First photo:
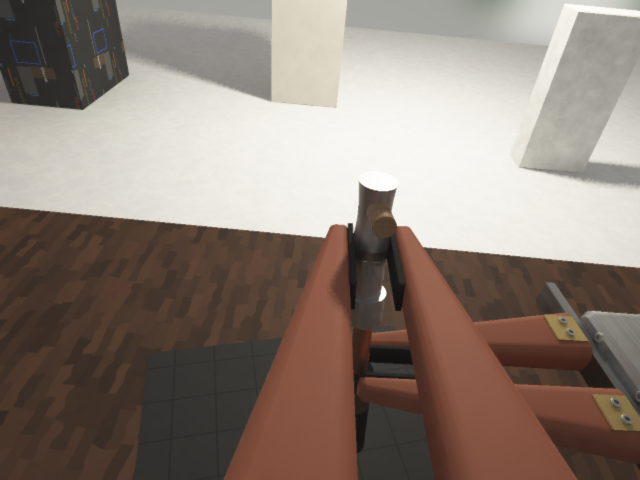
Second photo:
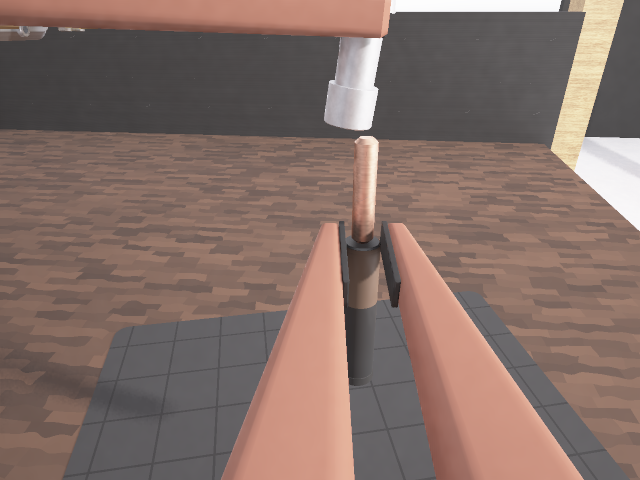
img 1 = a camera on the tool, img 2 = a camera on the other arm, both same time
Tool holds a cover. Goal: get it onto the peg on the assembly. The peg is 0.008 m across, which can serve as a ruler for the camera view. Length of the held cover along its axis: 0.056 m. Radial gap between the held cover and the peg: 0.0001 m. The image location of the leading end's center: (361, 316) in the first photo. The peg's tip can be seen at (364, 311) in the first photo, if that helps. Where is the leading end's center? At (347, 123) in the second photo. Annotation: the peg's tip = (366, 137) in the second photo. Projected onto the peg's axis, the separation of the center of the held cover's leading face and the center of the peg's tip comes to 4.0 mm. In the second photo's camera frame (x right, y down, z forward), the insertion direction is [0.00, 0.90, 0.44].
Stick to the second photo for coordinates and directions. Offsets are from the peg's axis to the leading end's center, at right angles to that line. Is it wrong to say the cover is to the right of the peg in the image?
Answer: Yes
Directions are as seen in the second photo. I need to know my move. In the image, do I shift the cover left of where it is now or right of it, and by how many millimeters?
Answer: Right of it, 7 mm
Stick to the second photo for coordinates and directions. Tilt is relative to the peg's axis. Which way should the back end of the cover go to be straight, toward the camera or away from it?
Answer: Away from the camera, by 2°.
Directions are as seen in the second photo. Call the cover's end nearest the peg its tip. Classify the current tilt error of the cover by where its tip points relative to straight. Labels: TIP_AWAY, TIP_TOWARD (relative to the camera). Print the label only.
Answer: TIP_AWAY
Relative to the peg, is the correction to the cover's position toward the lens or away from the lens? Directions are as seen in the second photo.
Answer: Toward the lens
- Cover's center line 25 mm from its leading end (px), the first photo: (368, 261)
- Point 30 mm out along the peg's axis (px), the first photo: (370, 254)
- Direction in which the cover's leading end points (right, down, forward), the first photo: [-0.05, 0.87, 0.49]
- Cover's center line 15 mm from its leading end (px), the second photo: (355, 76)
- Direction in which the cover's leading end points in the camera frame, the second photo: [-0.14, 0.87, 0.48]
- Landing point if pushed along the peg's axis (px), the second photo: (347, 136)
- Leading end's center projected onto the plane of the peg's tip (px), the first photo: (360, 323)
